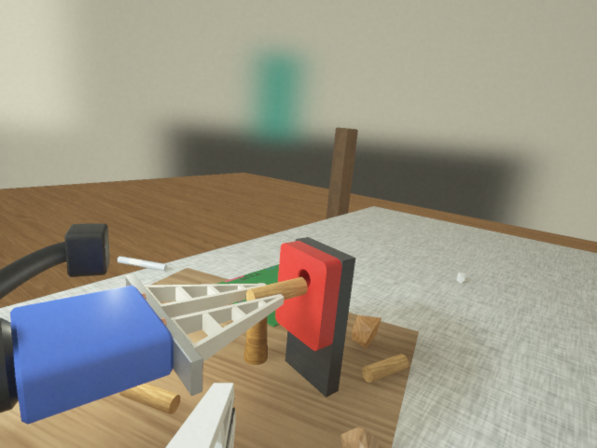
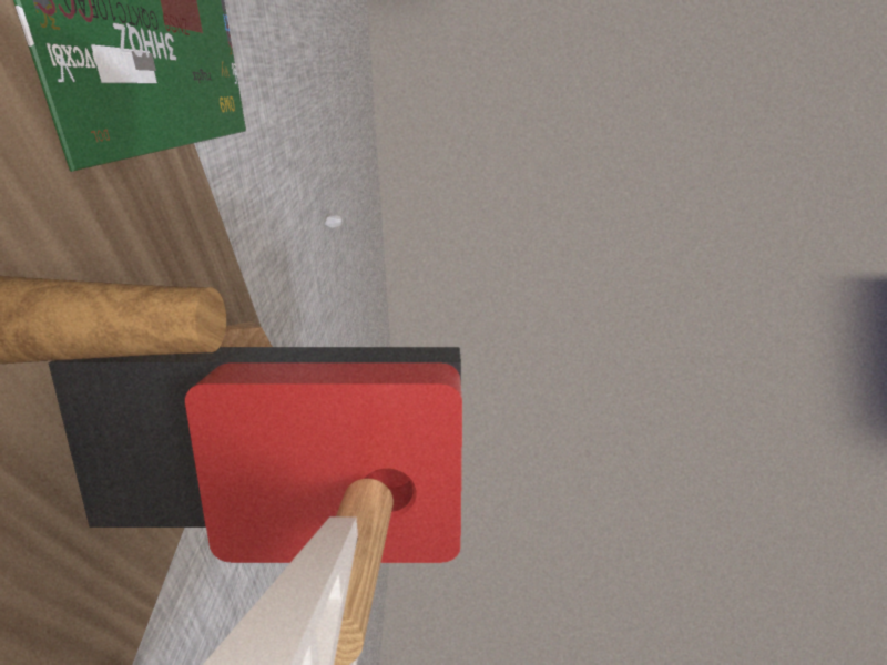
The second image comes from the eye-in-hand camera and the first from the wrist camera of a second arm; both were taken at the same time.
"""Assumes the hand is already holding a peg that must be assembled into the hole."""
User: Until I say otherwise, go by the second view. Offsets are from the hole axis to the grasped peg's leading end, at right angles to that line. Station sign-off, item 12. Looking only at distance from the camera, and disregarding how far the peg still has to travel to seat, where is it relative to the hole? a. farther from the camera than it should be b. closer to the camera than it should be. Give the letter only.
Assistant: a
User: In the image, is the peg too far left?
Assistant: Yes
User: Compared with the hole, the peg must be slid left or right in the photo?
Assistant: Right
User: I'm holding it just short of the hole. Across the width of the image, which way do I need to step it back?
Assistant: To the right.
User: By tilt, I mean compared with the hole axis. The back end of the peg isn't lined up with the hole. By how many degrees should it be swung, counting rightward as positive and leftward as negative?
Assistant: +2°
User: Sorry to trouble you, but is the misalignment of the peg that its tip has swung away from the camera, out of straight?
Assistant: Yes
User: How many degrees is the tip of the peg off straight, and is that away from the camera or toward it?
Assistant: 3°, away from the camera
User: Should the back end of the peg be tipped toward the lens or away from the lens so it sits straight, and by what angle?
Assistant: Away from the lens, 3°
